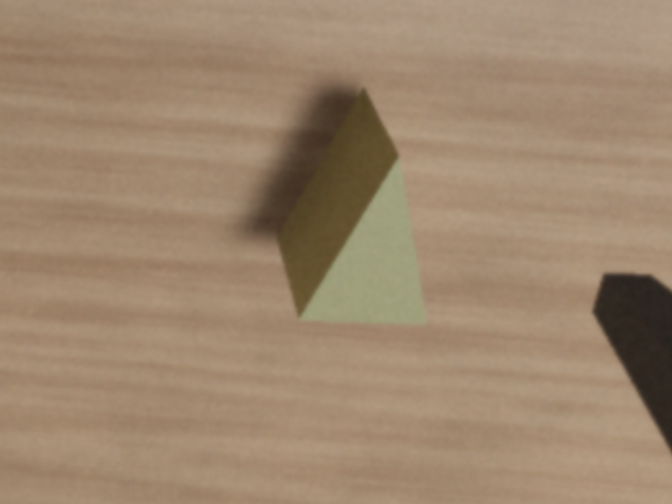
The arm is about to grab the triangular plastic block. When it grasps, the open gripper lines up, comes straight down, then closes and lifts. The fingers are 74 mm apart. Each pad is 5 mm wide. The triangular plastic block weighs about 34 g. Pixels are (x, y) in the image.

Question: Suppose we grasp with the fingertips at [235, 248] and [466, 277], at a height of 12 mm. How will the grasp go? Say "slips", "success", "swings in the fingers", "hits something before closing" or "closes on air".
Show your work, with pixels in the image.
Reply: Way in: clear.
The fingers overlap it by 21 mm from their tips.
Width at the pads: 36 mm
Once gripped, the pads press on it about 5° from head-on.
Weight: about 34 g
Center of mass: [357, 229], 19 mm horizontally from the middle of where it's gripped
The pads can hold that.
Answer: success
